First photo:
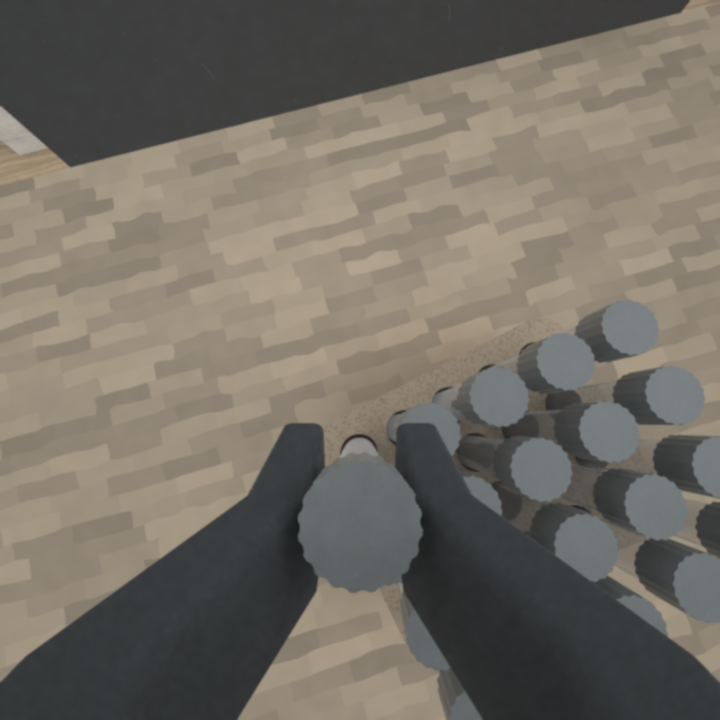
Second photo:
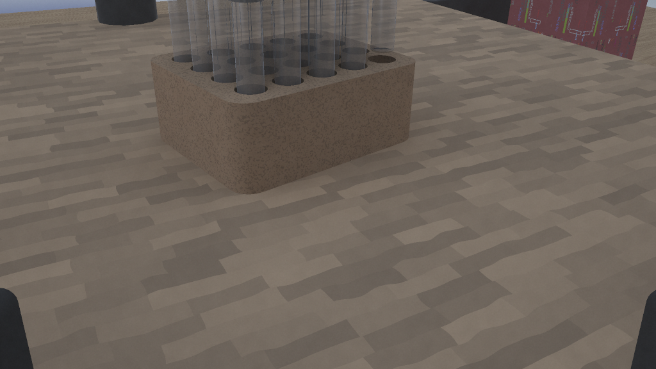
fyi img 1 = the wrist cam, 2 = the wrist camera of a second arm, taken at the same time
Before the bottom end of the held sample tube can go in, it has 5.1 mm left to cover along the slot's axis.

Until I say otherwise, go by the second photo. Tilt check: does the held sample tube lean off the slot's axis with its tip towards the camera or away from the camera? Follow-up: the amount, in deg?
0 deg
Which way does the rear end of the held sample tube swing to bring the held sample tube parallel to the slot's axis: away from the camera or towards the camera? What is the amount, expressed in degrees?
0 deg
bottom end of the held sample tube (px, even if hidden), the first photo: [359, 454]
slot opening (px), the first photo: [359, 453]
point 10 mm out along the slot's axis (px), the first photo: [359, 455]
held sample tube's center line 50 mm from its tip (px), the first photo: [359, 471]
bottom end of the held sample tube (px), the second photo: [382, 50]
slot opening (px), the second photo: [381, 59]
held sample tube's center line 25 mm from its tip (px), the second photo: [384, 5]
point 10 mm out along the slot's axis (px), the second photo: [382, 41]
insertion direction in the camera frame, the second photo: [-0.02, 0.88, 0.47]
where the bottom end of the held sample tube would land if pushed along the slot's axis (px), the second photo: [381, 59]
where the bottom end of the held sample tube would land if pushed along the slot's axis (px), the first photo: [359, 453]
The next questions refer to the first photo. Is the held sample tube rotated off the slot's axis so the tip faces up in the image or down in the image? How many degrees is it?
0 deg
